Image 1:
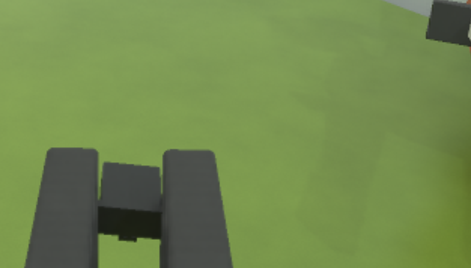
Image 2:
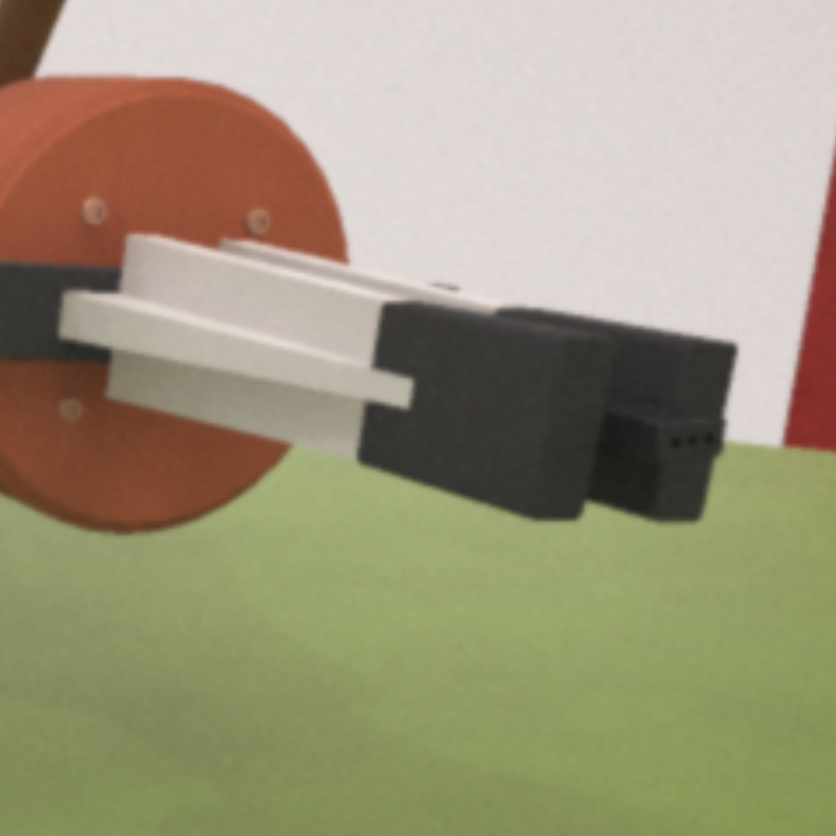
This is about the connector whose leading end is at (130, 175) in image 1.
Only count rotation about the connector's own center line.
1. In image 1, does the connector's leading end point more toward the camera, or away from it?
Away
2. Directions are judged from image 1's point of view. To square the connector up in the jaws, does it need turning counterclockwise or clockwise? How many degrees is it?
Counterclockwise, 5°
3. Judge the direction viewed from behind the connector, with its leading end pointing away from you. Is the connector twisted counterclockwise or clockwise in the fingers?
Clockwise
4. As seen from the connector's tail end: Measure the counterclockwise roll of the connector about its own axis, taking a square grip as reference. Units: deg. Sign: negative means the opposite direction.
-5
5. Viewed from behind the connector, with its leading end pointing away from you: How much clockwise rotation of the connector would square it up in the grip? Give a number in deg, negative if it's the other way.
-5
